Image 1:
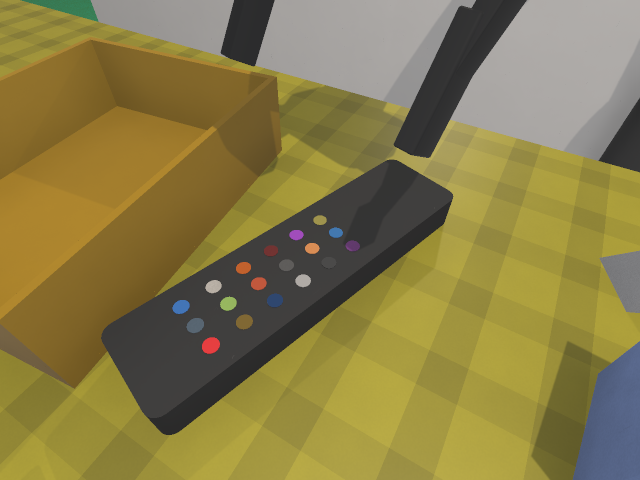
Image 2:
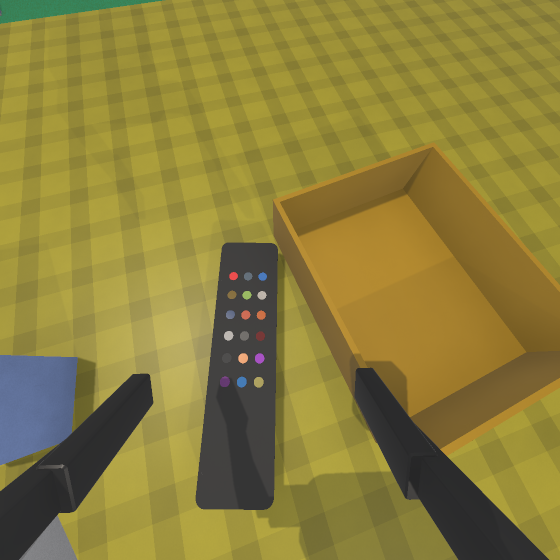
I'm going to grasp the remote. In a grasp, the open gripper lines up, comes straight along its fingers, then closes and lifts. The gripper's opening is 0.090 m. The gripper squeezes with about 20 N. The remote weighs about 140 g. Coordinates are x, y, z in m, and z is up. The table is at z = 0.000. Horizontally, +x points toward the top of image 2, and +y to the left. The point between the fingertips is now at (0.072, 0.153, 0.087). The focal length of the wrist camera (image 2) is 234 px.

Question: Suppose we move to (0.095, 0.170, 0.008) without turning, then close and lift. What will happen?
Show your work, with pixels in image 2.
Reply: Open fingertips: (185, 347) and (299, 344)
Their height above the table: 0.008 m
Way in: clear.
The fingers overlap it by 0.016 m from their tips.
Width at the pads: 0.048 m
Once gripped, the pads press on it head-on.
Weight: about 140 g
Center of mass: (245, 353)
The pads can hold that.
Answer: It's held firmly, and lifts cleanly.

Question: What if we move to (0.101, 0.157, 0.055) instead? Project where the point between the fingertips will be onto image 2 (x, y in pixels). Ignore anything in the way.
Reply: (254, 329)

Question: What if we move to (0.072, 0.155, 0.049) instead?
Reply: (256, 380)

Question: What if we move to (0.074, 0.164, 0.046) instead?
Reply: (243, 376)

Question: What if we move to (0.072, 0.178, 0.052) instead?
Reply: (217, 380)
